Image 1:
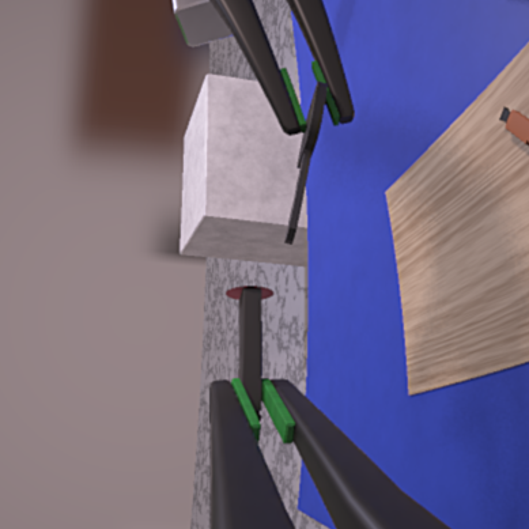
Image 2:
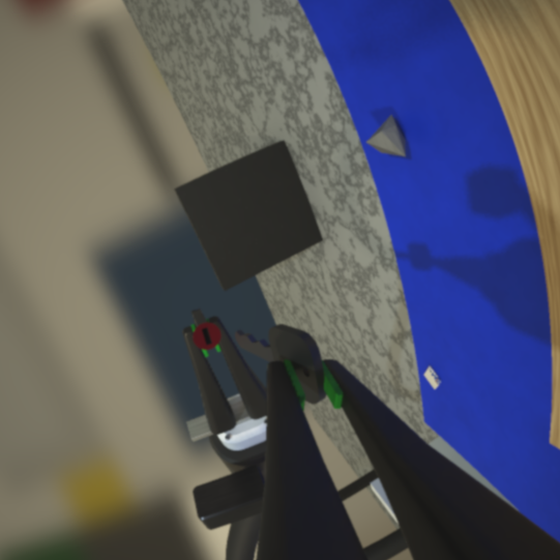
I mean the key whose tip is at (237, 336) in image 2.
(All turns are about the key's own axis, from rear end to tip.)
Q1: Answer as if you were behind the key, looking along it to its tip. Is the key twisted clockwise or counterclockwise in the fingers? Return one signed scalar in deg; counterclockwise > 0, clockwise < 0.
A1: 16
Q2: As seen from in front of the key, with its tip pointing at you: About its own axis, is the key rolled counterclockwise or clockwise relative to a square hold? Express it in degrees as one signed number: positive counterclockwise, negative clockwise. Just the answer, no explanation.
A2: -16
